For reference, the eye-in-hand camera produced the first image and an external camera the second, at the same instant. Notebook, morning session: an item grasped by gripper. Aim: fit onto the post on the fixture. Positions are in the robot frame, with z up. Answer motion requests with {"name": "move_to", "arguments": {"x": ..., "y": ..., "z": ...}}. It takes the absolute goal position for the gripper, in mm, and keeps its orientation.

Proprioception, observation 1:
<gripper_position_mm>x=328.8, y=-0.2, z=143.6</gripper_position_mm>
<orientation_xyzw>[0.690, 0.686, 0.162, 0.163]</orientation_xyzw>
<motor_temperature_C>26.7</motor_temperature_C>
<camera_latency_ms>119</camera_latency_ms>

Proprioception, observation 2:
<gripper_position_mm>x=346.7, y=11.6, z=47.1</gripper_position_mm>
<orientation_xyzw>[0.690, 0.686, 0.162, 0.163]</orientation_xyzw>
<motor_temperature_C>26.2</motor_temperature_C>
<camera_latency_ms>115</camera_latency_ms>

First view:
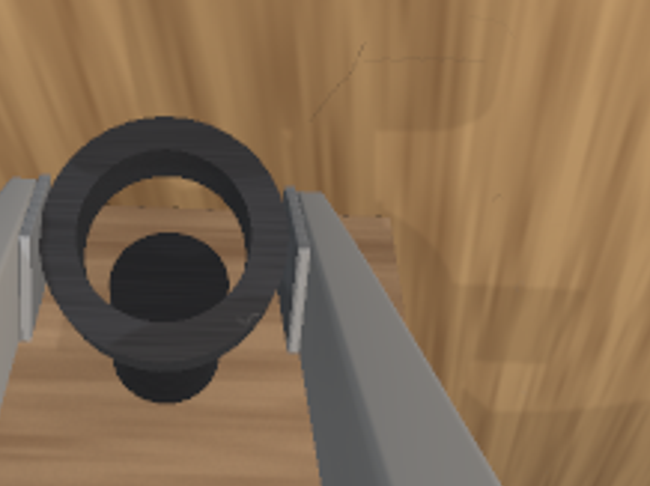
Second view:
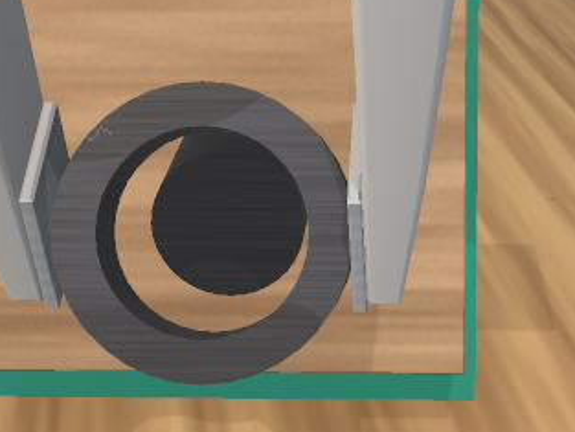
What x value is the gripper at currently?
346.7 mm
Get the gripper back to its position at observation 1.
{"name": "move_to", "arguments": {"x": 328.8, "y": -0.2, "z": 143.6}}
